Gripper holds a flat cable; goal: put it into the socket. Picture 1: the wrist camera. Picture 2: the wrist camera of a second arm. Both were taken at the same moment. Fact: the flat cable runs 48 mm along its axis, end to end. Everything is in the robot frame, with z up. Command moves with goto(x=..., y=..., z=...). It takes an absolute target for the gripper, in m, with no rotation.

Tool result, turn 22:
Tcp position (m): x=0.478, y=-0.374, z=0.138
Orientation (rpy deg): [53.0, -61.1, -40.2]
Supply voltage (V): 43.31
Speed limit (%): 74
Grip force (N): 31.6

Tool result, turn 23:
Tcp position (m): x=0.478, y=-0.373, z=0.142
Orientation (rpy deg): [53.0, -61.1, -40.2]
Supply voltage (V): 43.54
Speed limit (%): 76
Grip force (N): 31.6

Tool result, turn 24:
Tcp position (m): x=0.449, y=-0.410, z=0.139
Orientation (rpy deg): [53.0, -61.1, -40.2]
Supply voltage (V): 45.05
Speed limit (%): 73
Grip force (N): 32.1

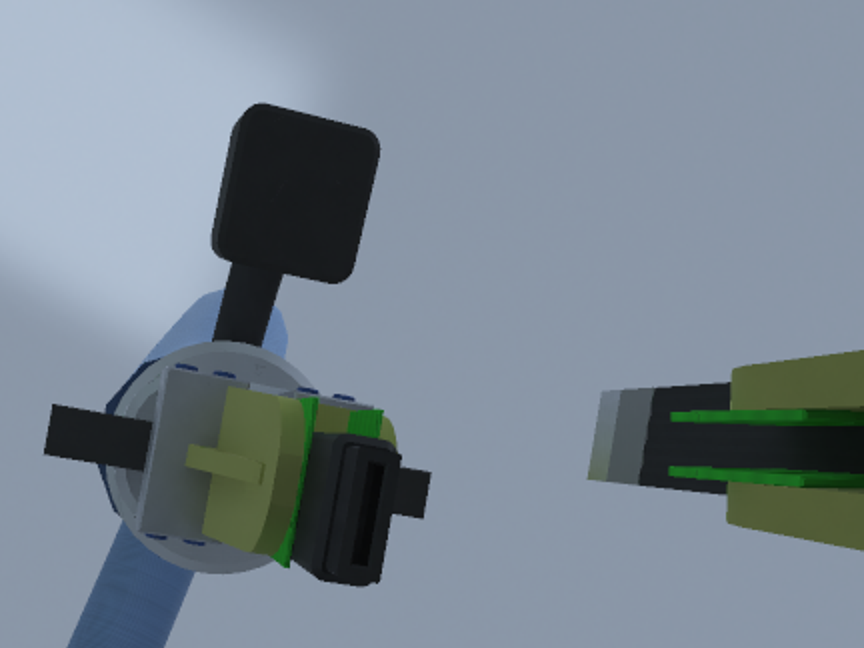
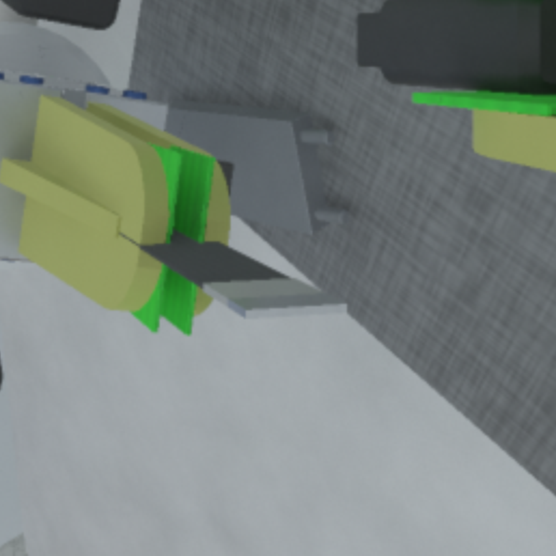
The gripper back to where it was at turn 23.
goto(x=0.478, y=-0.373, z=0.142)
